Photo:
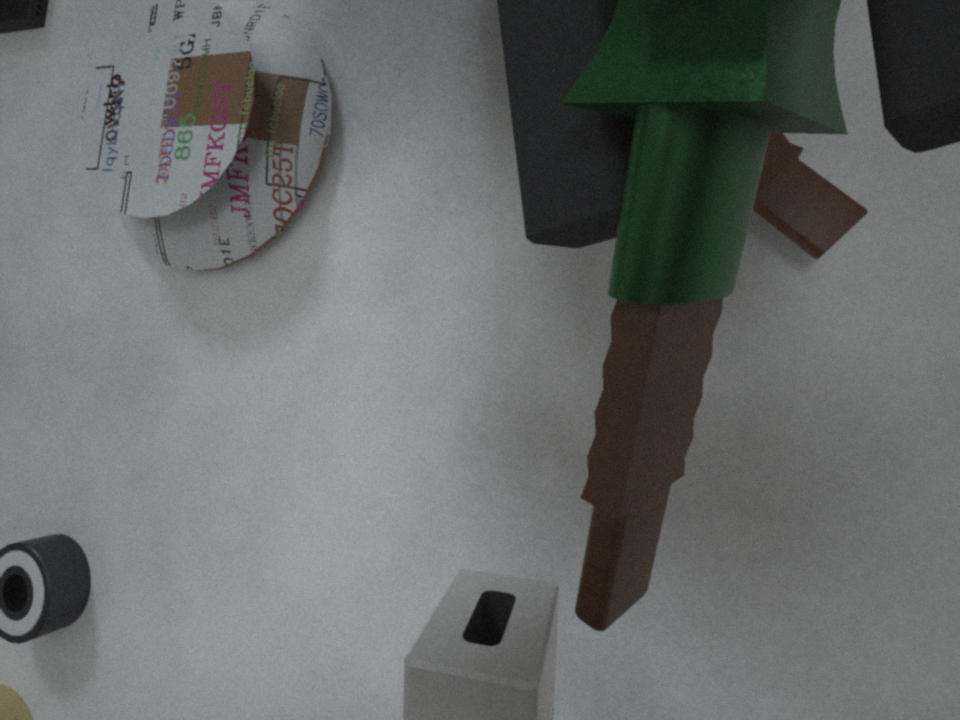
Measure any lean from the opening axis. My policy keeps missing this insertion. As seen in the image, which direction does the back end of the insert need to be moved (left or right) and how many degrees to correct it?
Left, 5 degrees
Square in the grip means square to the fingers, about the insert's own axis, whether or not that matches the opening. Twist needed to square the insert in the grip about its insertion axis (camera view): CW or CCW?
CCW
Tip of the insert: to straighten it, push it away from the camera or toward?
Toward
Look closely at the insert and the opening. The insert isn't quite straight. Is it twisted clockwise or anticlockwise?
clockwise
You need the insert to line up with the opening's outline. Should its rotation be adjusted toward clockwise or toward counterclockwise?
It should be adjusted toward counterclockwise.
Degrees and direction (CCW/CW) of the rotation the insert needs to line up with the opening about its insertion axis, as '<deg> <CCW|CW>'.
31 CCW
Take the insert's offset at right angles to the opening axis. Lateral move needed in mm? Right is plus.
-12 mm
